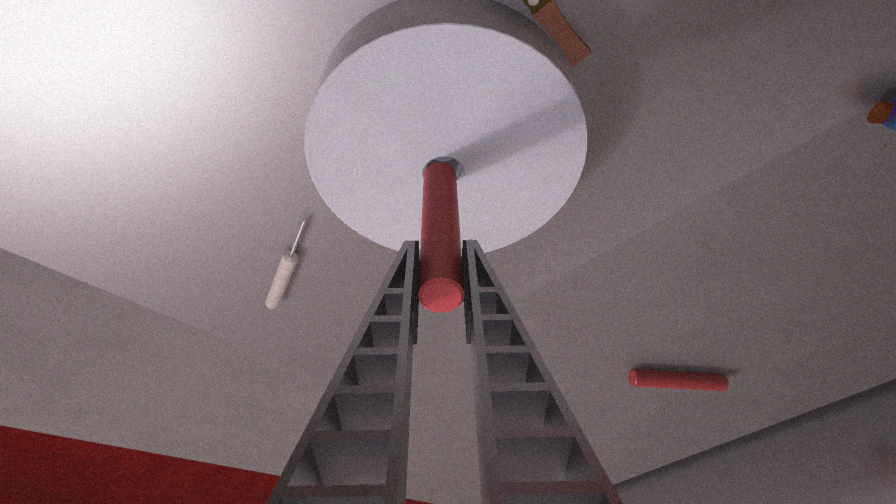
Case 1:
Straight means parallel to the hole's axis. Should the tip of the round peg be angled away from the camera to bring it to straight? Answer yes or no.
no

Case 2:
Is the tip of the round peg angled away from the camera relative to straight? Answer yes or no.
yes

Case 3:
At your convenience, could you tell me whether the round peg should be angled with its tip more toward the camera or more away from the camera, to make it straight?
Toward

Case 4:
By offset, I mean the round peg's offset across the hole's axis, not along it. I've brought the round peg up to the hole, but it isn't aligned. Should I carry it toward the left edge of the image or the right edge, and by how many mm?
The right edge, 1.8 mm

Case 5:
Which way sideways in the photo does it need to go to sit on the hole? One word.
right

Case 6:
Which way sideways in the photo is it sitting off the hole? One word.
left
